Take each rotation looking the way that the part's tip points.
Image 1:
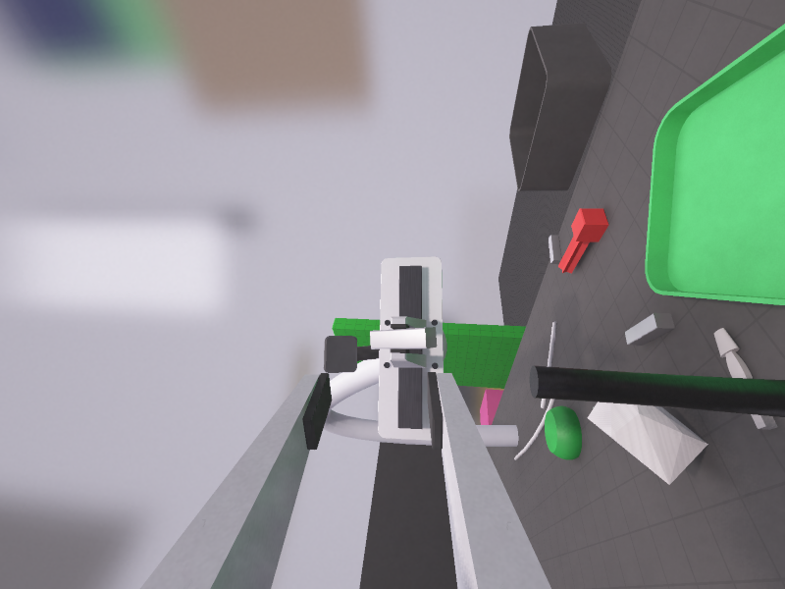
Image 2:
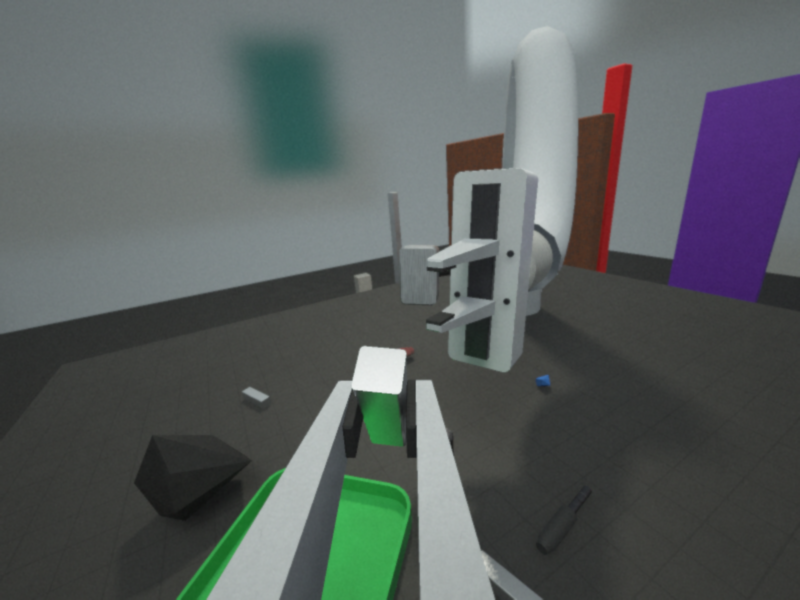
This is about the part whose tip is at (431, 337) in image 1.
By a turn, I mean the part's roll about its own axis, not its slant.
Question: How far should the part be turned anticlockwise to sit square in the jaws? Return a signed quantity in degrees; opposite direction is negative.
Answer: 7
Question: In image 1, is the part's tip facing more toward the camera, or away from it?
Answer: Toward
